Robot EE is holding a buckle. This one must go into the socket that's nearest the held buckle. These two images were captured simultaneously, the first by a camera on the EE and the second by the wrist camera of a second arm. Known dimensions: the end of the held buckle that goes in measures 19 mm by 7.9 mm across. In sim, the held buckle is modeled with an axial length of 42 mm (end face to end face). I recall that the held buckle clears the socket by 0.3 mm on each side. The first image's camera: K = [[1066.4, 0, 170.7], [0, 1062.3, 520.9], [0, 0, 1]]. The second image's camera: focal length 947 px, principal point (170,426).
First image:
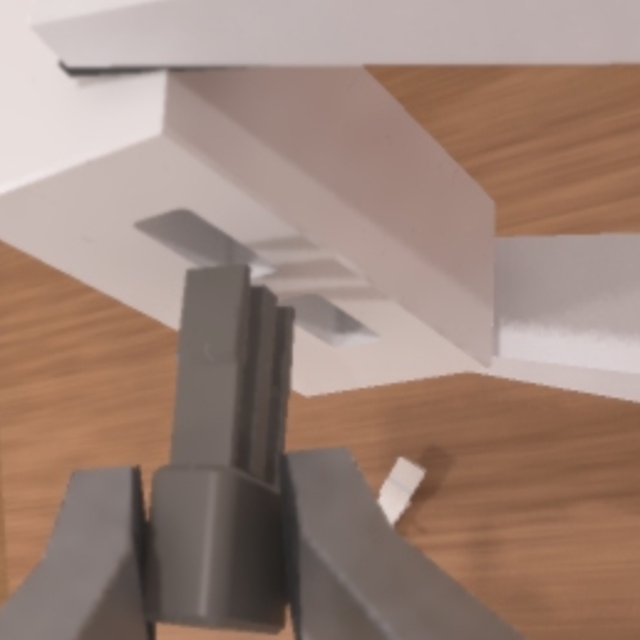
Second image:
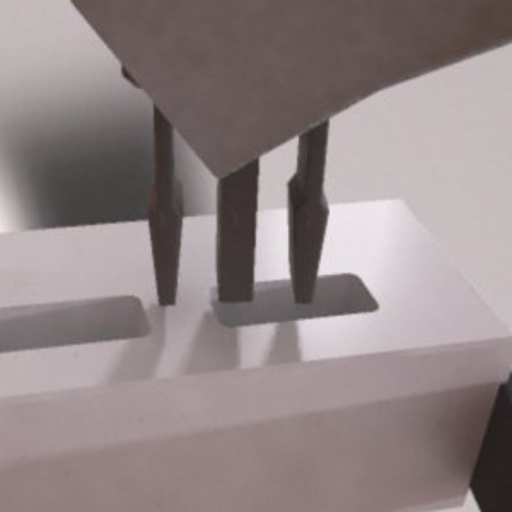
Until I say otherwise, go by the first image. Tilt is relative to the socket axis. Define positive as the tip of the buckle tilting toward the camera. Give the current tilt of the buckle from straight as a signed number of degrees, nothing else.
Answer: 4
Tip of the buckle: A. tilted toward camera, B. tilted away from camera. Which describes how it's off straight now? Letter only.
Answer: A
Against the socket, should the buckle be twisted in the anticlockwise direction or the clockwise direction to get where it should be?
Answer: anticlockwise
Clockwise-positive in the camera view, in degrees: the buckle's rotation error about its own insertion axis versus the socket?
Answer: 13°
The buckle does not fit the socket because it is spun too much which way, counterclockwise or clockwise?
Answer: clockwise
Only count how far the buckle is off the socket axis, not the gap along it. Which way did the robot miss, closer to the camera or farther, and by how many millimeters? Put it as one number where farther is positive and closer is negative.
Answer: +5.8 mm
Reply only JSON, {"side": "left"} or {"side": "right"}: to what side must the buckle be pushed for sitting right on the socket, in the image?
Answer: {"side": "left"}
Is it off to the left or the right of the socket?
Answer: right
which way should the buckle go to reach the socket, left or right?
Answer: left
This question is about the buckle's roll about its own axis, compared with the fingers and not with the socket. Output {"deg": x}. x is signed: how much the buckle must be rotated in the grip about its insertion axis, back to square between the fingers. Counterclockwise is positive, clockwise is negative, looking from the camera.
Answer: {"deg": -23}
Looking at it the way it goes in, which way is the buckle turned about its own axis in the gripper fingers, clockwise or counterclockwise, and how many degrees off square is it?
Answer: 23° counterclockwise
